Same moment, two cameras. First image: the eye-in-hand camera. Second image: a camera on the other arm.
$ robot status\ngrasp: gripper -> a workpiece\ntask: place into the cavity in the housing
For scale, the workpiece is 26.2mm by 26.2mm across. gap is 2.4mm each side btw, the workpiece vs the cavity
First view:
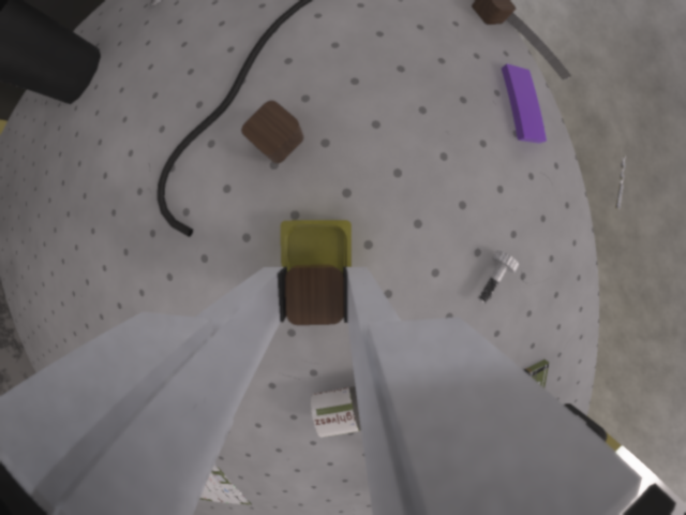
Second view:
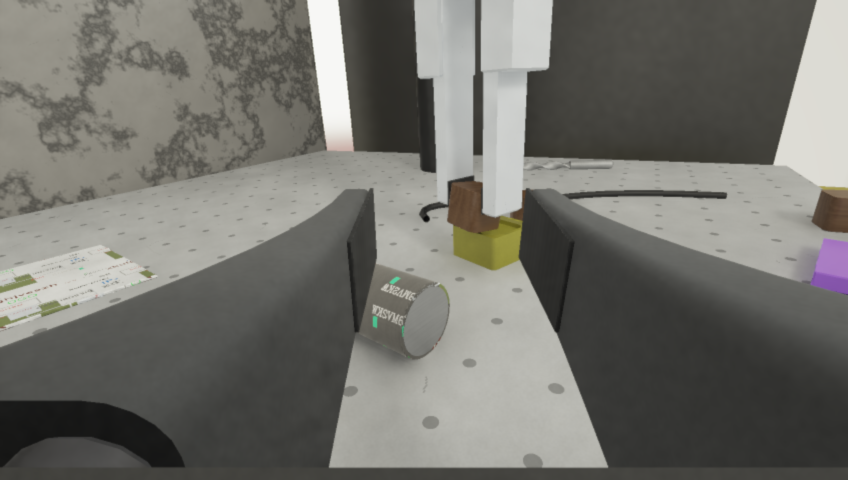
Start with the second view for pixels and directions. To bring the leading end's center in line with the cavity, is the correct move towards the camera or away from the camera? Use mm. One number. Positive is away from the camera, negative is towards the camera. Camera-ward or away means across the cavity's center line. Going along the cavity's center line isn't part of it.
12
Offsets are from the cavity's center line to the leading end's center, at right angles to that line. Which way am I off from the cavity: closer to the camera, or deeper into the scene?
Closer to the camera.
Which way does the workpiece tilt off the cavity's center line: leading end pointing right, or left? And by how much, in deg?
left, 9 degrees
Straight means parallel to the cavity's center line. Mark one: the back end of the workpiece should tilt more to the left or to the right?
left
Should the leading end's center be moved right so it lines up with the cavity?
yes
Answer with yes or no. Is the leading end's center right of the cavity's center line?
no
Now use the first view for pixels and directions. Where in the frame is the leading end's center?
(314, 289)
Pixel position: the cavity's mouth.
(315, 255)
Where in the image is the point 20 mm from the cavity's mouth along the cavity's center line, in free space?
(312, 261)
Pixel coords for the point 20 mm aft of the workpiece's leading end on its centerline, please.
(314, 295)
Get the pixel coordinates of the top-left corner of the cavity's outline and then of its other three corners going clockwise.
(286, 227), (344, 227), (344, 283), (288, 283)
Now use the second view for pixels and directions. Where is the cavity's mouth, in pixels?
(492, 224)
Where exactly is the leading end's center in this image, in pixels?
(472, 224)
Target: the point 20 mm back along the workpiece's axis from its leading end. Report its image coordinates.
(477, 193)
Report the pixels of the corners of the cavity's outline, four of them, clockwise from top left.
(458, 224), (490, 214), (526, 224), (493, 235)
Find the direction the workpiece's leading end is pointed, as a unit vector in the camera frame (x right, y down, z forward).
[-0.11, 0.93, 0.35]
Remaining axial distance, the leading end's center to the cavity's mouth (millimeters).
4 mm
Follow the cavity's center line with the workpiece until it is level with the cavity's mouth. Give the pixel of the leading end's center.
(472, 230)
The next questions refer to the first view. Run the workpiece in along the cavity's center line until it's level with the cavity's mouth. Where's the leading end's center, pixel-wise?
(314, 287)
